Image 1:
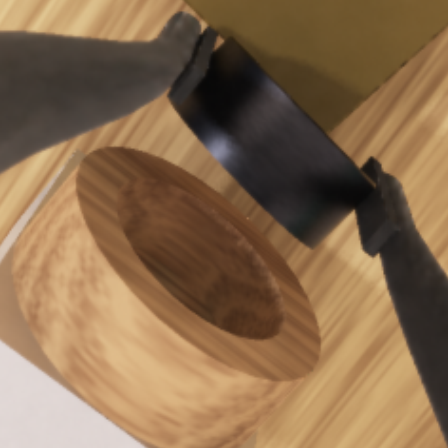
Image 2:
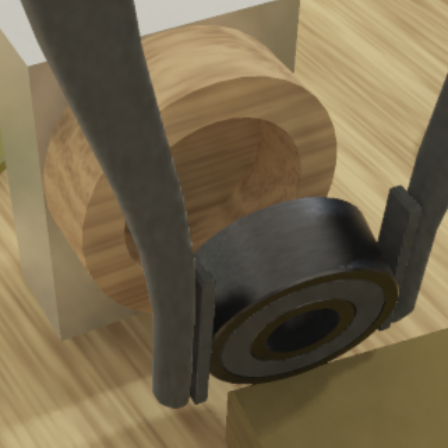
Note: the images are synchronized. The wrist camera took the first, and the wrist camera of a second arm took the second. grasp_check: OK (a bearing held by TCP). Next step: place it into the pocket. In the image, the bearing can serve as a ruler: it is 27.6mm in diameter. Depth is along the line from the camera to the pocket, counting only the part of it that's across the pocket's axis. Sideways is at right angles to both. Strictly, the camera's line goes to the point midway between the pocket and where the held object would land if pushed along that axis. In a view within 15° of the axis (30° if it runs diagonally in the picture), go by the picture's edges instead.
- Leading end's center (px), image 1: [241, 171]
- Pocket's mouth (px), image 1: [203, 254]
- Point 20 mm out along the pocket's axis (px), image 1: [300, 143]
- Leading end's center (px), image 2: [272, 261]
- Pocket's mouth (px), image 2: [214, 203]
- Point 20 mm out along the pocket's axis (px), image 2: [287, 294]
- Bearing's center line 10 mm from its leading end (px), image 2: [299, 322]
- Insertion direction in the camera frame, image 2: [-0.47, -0.65, 0.59]
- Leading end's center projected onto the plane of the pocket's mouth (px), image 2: [232, 212]
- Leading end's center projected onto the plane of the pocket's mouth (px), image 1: [188, 231]
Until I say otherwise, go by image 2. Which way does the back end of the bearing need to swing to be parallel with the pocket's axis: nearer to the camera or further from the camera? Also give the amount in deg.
Nearer, 8.5°
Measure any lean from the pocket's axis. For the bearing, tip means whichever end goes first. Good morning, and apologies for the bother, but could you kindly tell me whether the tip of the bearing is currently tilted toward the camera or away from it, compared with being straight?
Toward
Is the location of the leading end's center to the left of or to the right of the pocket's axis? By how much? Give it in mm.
Right, 1.1 mm
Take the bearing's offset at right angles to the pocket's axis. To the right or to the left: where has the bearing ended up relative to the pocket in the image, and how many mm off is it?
To the right, 1.1 mm
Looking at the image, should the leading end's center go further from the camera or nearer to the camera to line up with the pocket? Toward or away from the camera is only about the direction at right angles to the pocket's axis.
Nearer
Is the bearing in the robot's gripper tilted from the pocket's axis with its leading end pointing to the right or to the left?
Right
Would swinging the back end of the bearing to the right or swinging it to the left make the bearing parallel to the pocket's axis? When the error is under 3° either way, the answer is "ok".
Right
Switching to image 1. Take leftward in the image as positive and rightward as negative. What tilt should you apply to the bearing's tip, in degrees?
-4.4°
